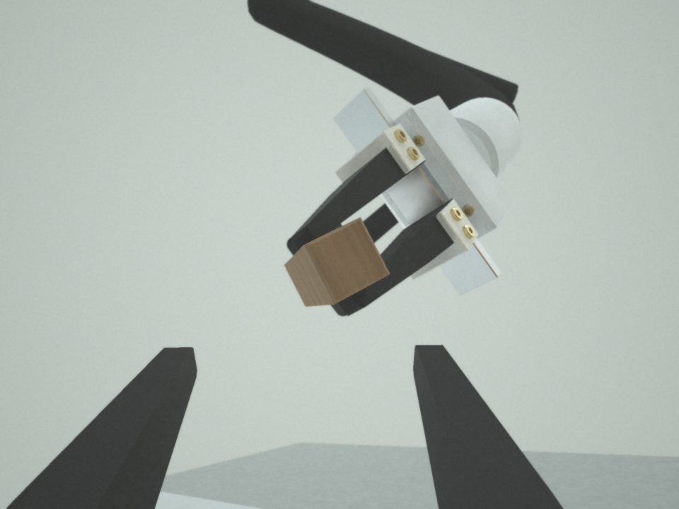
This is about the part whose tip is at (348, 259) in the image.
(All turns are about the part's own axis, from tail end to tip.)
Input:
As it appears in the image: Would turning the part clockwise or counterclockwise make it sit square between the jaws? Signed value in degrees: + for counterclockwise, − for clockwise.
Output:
10
